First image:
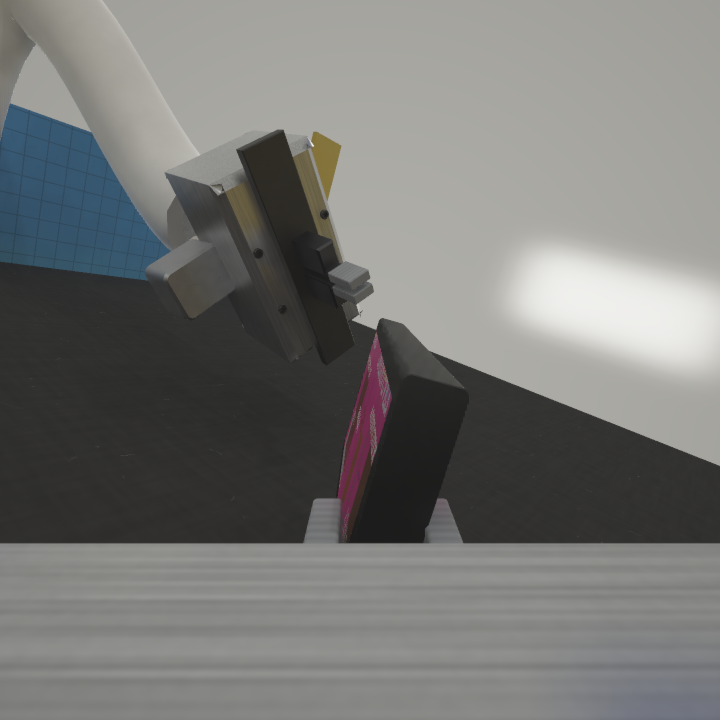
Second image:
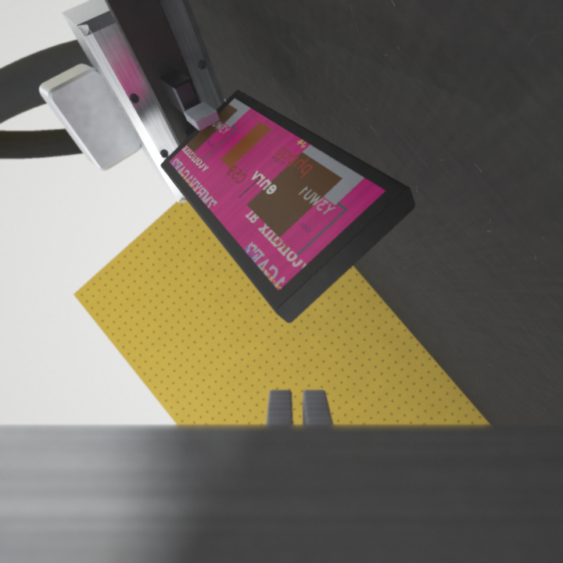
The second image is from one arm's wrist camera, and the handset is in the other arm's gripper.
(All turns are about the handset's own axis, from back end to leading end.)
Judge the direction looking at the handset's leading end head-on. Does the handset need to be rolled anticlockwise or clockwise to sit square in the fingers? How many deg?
Clockwise, 16 degrees

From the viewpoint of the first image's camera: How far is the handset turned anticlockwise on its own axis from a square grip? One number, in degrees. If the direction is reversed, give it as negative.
-16
